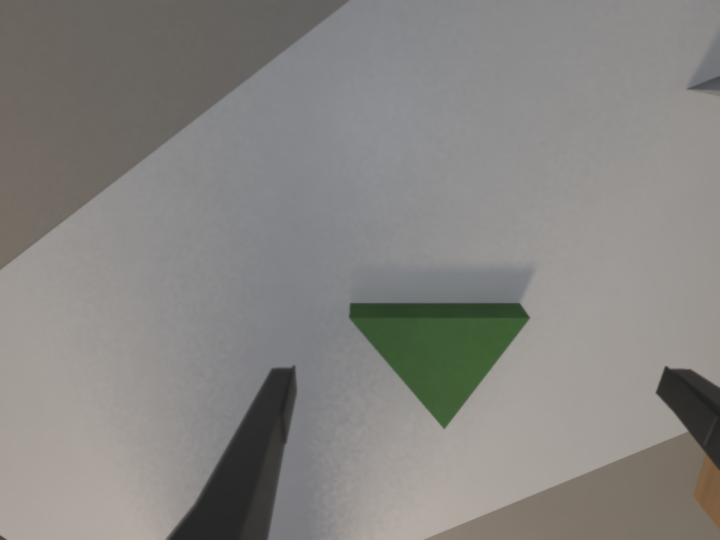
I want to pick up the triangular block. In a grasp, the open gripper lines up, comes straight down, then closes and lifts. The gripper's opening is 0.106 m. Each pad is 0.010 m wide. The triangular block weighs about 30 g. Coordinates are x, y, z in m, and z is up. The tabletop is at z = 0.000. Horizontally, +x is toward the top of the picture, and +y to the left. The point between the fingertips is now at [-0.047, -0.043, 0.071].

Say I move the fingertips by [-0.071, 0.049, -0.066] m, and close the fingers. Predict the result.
A finger hits the triangular block on the way in.

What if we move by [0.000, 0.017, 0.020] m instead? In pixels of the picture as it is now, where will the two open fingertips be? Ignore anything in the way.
[215, 431] and [641, 432]

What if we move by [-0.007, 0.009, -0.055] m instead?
[295, 306] and [550, 307]

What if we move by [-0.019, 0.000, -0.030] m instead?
[310, 367] and [594, 368]
